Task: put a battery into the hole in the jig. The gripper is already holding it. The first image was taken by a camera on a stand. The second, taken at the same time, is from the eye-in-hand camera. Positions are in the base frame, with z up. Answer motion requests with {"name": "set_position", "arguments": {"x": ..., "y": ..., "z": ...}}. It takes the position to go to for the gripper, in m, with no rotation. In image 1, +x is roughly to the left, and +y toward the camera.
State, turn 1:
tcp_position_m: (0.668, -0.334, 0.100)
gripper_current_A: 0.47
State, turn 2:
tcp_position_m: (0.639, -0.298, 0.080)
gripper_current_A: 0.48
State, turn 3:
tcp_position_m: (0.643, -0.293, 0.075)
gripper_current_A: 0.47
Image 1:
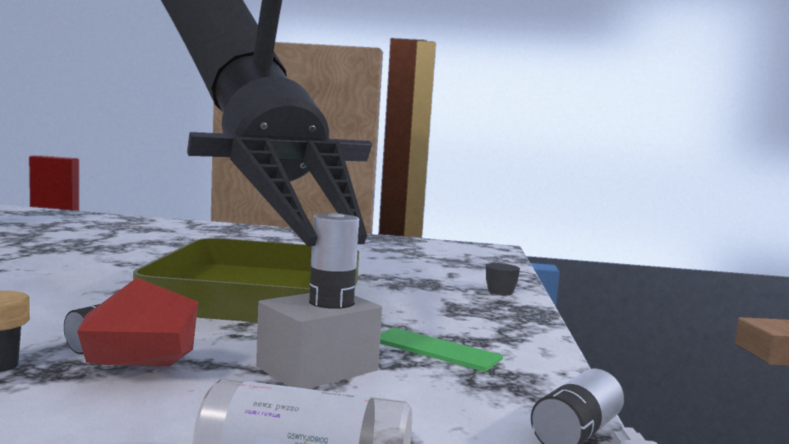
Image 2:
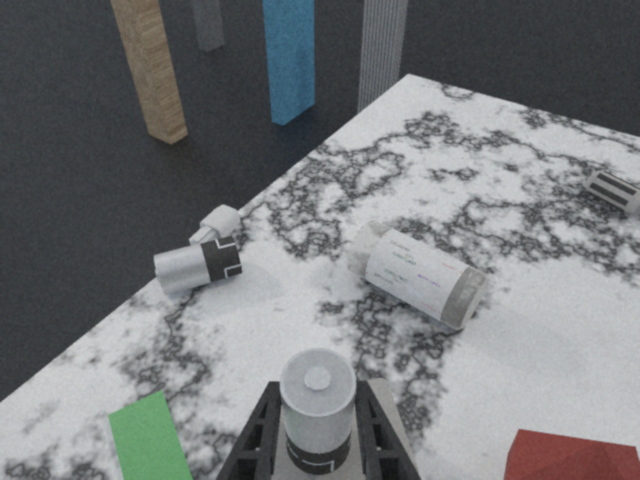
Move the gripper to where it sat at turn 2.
{"name": "set_position", "arguments": {"x": 0.639, "y": -0.298, "z": 0.080}}
